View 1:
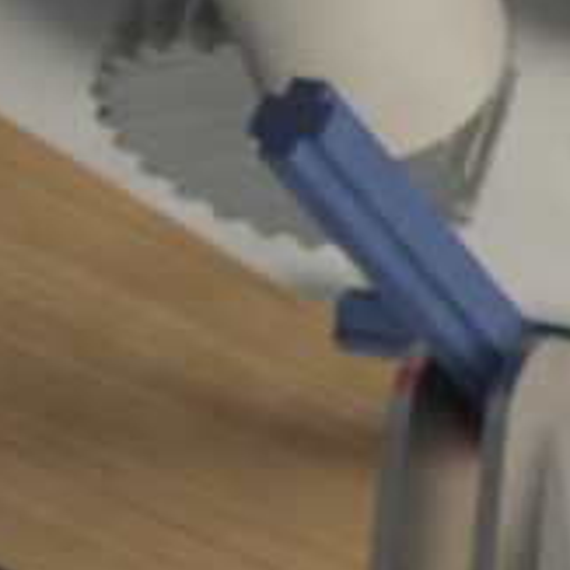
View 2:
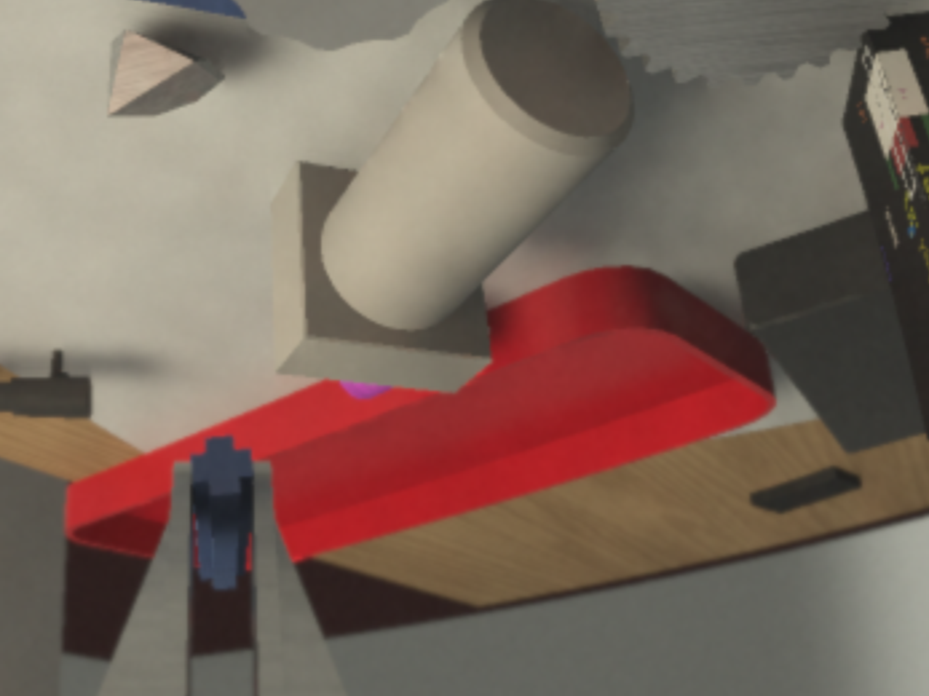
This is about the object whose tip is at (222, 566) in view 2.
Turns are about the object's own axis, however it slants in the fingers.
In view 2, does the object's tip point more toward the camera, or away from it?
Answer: Away
